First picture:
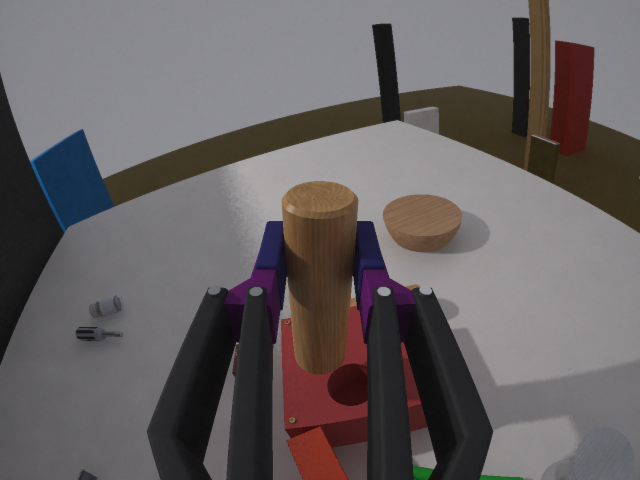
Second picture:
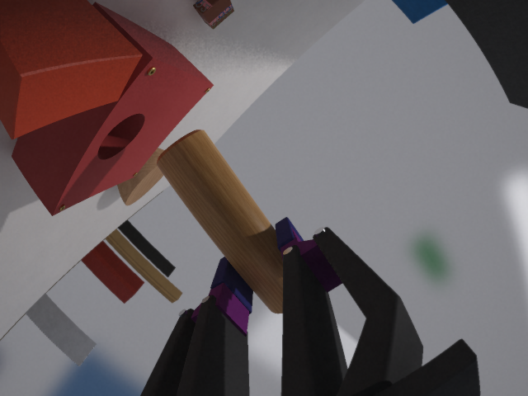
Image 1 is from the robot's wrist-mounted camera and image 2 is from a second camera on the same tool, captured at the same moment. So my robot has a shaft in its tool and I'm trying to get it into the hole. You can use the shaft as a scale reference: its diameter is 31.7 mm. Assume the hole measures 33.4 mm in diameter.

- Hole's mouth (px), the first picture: (351, 384)
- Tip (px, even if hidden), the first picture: (319, 355)
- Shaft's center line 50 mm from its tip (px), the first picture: (319, 300)
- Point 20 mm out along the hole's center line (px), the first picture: (349, 368)
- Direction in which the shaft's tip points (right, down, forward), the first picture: [0.00, 0.82, 0.57]
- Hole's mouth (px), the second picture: (121, 137)
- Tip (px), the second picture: (178, 145)
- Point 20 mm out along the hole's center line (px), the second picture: (145, 162)
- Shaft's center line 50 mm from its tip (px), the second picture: (232, 219)
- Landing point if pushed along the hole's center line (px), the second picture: (149, 113)
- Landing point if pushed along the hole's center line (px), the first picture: (325, 375)
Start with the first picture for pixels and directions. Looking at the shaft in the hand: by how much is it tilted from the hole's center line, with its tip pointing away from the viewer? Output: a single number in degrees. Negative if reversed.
2
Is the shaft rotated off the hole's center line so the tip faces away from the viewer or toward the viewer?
Away
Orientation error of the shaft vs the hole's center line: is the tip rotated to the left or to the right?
Left
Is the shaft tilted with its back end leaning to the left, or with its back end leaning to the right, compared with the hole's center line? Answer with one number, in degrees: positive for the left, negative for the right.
-9
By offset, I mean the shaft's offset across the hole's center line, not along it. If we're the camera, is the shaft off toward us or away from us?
away from us
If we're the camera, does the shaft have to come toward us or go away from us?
toward us
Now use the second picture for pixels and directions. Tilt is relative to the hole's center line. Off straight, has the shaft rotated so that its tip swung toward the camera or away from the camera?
Toward the camera
